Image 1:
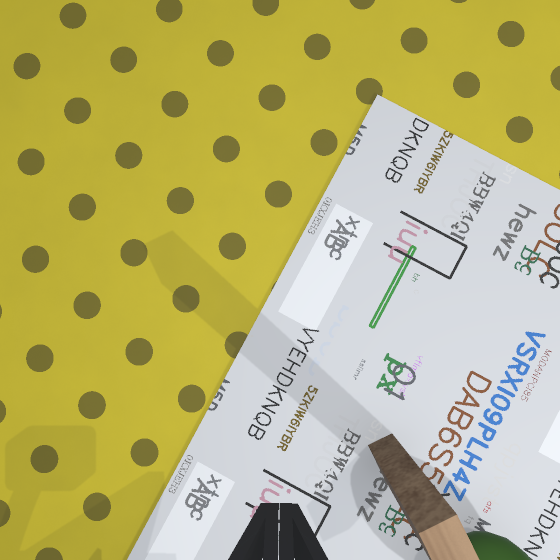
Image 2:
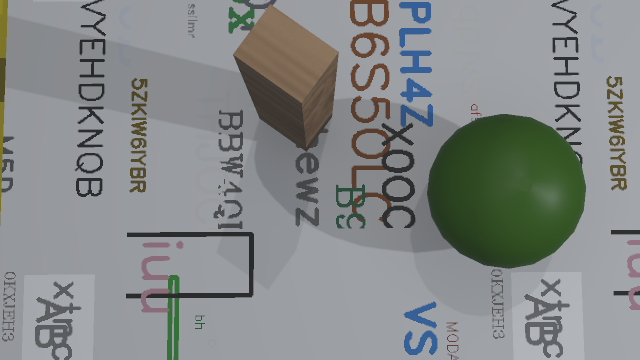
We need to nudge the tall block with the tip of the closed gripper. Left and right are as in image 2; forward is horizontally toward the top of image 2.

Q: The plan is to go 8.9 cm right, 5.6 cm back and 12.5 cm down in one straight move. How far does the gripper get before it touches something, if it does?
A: All the way
